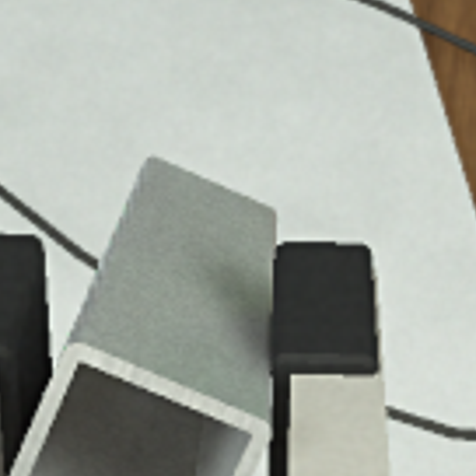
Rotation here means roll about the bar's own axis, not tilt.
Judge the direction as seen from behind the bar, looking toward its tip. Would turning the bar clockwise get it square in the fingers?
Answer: No
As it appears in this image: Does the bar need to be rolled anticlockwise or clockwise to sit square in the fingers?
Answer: Anticlockwise
